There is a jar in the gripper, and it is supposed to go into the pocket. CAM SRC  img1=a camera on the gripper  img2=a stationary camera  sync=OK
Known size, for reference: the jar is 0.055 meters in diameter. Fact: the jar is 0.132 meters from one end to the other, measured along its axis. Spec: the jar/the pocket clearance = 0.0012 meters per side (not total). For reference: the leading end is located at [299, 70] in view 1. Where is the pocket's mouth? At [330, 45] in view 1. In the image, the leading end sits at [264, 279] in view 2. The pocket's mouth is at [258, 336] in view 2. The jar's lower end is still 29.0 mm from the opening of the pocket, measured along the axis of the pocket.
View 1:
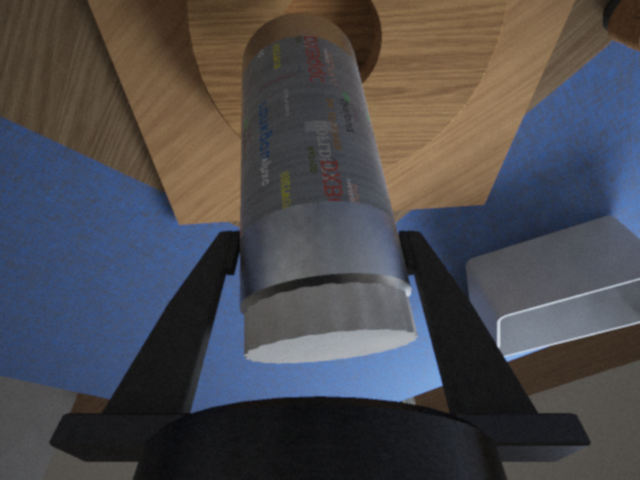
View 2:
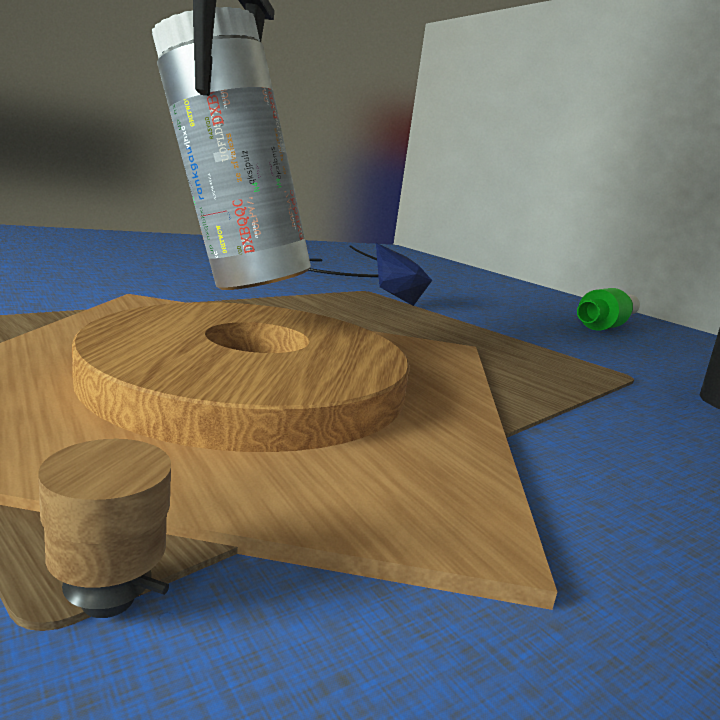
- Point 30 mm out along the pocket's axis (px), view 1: [338, 62]
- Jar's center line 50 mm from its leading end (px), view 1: [308, 147]
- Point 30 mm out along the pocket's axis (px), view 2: [262, 283]
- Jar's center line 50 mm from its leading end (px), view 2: [243, 190]
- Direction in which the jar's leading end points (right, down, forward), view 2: [0.19, 0.94, 0.28]
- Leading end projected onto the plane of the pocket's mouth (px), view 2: [260, 327]
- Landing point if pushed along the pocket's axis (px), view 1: [296, 53]

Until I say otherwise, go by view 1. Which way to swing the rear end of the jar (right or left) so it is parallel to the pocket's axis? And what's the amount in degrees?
0°

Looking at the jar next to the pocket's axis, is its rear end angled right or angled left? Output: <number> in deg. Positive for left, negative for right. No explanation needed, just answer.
0

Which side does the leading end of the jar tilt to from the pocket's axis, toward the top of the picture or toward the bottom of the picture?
Up

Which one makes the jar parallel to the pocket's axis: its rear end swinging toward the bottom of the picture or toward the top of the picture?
Up

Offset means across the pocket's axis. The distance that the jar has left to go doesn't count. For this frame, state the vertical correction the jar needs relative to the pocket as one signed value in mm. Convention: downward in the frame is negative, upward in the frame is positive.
+3.6 mm

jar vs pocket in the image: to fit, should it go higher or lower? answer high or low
high
